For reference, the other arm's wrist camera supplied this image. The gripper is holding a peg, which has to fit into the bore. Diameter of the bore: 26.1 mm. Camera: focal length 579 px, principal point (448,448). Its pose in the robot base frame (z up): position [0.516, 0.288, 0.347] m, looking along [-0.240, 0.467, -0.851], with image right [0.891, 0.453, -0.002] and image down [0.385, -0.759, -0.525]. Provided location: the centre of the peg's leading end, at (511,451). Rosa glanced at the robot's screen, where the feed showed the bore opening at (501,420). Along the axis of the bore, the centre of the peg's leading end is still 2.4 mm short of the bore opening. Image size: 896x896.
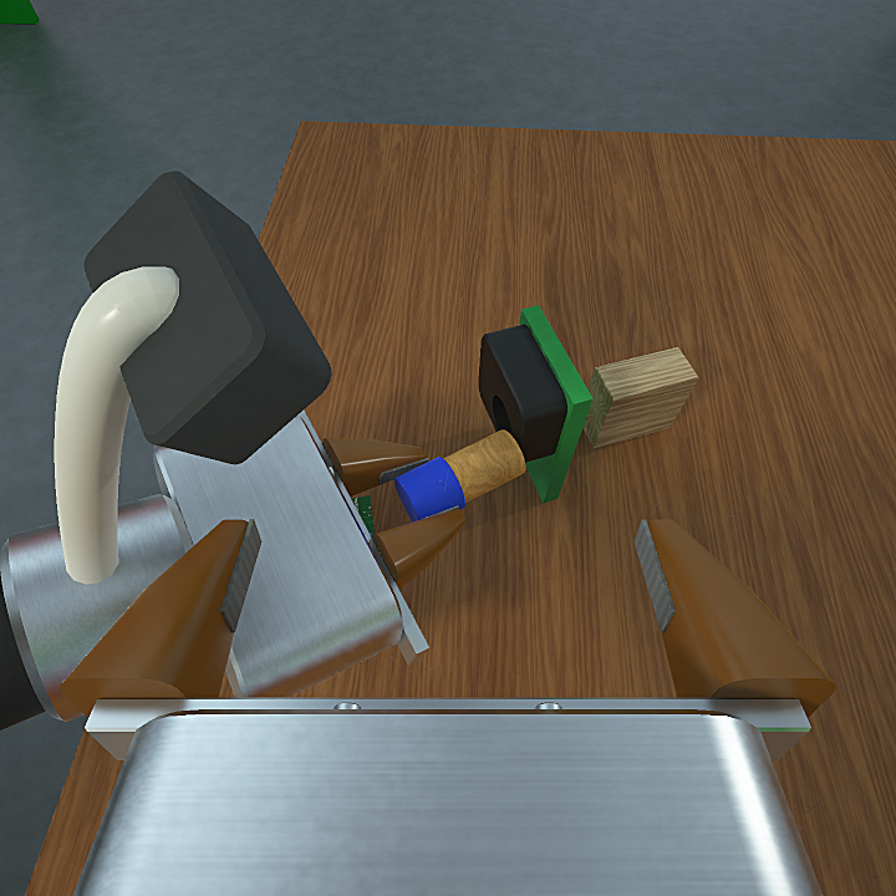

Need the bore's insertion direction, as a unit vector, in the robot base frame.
[0.70, 0.71, 0.00]
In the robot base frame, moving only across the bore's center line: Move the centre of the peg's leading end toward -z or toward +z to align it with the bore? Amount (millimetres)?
-z, 1.0 mm
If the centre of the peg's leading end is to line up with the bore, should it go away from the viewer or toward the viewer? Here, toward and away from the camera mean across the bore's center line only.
away
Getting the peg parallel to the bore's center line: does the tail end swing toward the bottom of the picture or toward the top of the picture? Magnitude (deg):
up, 10°
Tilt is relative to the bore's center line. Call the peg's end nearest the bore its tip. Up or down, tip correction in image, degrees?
Down 10°
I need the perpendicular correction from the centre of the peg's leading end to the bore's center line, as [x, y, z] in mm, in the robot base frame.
[-13.8, 13.6, -1.0]
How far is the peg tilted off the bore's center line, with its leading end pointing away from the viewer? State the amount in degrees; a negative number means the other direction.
+5
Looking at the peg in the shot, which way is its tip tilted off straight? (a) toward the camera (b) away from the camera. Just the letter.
b
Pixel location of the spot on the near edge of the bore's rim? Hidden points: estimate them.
(508,417)
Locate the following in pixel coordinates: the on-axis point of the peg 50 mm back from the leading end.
(421,497)
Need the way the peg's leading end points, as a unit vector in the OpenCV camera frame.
[0.87, -0.42, 0.25]
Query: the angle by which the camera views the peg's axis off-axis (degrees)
70°
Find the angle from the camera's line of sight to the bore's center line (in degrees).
75°
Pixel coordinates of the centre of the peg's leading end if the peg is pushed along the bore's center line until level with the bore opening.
(516,450)
